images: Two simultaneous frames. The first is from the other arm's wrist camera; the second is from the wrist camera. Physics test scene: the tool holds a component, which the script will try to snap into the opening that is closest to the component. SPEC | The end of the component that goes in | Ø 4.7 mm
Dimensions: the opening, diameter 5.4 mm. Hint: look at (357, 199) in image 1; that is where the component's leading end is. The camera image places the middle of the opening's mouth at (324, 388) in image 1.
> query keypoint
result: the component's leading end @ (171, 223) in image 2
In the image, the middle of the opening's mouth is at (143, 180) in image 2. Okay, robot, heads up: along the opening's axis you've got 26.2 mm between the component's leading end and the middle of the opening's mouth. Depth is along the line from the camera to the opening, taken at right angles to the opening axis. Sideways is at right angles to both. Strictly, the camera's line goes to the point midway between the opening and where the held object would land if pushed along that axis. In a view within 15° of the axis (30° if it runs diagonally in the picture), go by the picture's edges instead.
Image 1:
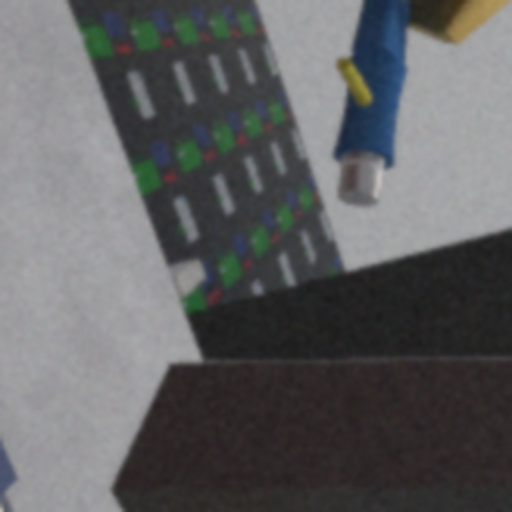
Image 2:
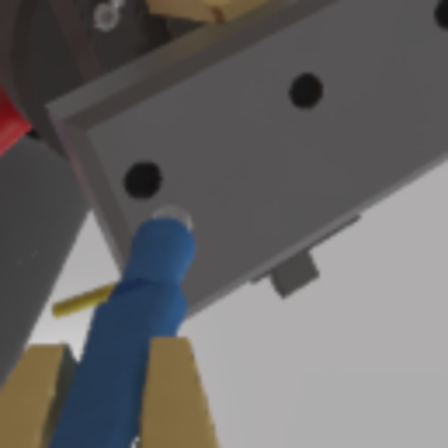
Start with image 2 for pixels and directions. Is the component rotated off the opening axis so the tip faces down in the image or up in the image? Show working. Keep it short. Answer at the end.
Tip at (171, 223)
30 mm back along its center line: (112, 388)
If it were straight, that would be at (256, 303)
The difference has a component of 75.0 px down in the image
At about 11.14 px/mm, that's 75.0 / 11.14 = 6.7 mm
Its rear end leans asin(6.7 / 30) = 13° that way, so its tip points up in the image
=> Up
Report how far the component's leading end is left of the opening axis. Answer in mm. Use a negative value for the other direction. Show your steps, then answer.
Tip at (171, 223), opening at (143, 180)
Gap along the axis ≈ 26.2 mm
Pushed straight in, it lands at (121, 175)
Its miss has a component of 21.5 px left
Scale that way ≈ 7.32 px/mm
Offset = 21.5 / 7.32 = 2.9 mm
=> +2.9
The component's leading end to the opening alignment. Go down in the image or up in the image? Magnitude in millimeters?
Down, 1.0 mm
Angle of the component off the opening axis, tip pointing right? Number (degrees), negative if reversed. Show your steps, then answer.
Tip at (171, 223)
30 mm back along its center line: (112, 388)
If it were straight, that would be at (256, 303)
The difference has a component of 134.8 px left
At about 10.83 px/mm, that's 134.8 / 10.83 = 12.4 mm
Its rear end leans asin(12.4 / 30) = 24° that way, so its tip points right
=> +24
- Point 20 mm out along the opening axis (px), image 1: (367, 250)
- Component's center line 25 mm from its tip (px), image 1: (385, 14)
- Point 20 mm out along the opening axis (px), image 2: (182, 215)
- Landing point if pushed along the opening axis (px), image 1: (297, 372)
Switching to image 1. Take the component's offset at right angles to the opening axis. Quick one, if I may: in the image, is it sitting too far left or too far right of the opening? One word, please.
left
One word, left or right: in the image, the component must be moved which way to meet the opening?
right
